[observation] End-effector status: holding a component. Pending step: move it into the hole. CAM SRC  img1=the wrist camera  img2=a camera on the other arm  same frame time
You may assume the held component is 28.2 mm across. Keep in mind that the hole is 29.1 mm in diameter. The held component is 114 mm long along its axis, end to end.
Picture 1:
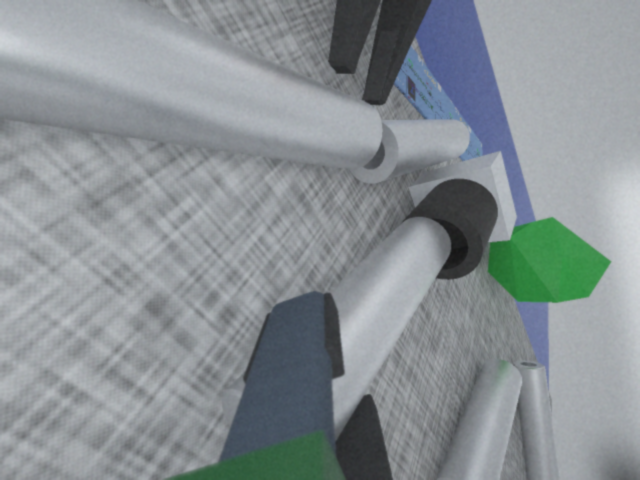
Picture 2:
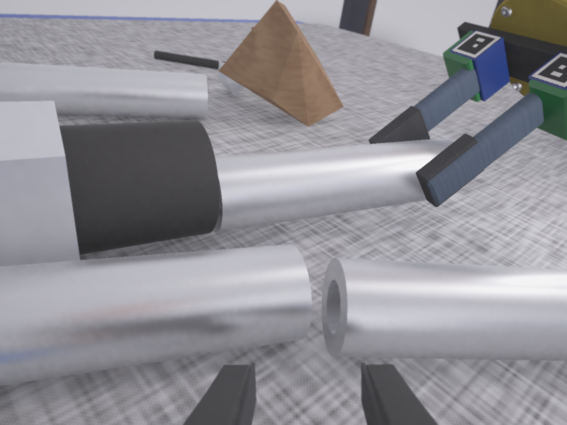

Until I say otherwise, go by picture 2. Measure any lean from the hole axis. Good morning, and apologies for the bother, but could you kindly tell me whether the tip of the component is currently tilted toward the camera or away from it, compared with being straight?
Away
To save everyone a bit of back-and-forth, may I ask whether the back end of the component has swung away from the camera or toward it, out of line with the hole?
Toward
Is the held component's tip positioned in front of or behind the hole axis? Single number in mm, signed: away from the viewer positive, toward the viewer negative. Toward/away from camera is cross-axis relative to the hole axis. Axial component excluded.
-0.3
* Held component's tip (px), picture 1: (421, 242)
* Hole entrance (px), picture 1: (437, 244)
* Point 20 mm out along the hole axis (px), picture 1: (423, 265)
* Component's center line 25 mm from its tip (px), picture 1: (403, 265)
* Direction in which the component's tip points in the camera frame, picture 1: [0.57, -0.39, 0.72]
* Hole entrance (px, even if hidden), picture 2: (199, 177)
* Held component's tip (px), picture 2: (211, 194)
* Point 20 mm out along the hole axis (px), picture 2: (249, 172)
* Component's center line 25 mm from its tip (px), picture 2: (272, 187)
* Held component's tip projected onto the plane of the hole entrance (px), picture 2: (202, 196)
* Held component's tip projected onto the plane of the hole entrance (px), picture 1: (424, 239)
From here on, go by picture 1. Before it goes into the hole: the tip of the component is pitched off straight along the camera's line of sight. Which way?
Away from the lens
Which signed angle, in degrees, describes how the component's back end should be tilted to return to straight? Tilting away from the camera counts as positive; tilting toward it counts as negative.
+3.3°
